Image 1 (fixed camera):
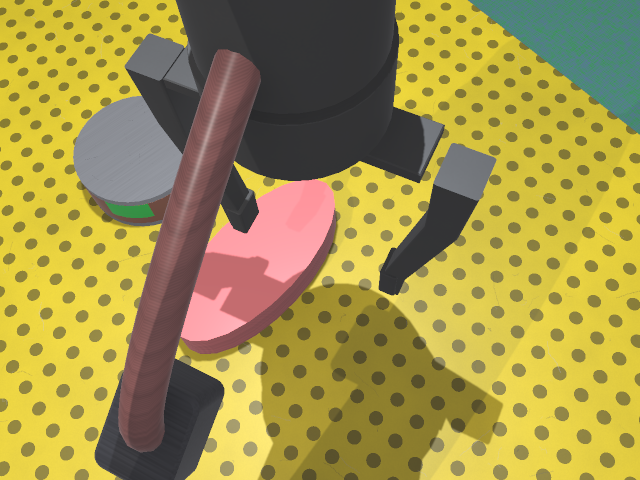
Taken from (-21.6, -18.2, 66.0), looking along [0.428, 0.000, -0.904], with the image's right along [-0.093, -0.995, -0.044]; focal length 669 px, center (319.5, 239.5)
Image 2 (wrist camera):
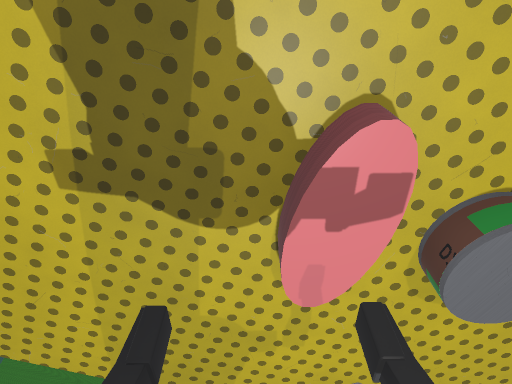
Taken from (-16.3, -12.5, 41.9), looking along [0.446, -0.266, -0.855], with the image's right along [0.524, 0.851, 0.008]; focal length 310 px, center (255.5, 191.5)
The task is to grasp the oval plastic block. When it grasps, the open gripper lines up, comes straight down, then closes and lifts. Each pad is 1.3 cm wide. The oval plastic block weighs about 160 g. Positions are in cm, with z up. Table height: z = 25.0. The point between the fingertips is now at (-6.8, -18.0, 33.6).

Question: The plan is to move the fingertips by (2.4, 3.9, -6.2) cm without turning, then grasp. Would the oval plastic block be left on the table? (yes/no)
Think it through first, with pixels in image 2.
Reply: Open fingertips: (273, 224) and (405, 221)
Their height above the table: 2.4 cm
Way in: clear.
The fingers overlap it by 0.5 cm from their tips.
Width at the pads: 6.4 cm
Once gripped, the pads press on it about 10° from head-on.
Weight: about 160 g
Center of mass: (336, 216), 0.3 cm horizontally from the middle of where it's gripped
The pads can hold that.
Answer: no

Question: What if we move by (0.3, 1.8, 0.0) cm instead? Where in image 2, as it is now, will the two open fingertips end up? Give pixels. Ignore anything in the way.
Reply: (210, 306) and (402, 303)

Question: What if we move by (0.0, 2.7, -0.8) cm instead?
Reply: (225, 278) and (413, 275)

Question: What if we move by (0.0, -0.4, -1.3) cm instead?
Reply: (170, 295) and (341, 292)

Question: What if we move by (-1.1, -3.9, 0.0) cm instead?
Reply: (82, 333) and (262, 330)

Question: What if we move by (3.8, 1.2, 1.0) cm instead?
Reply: (244, 375) and (424, 372)

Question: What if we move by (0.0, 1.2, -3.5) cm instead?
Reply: (204, 248) and (359, 245)

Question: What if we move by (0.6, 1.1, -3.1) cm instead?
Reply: (208, 261) and (363, 258)
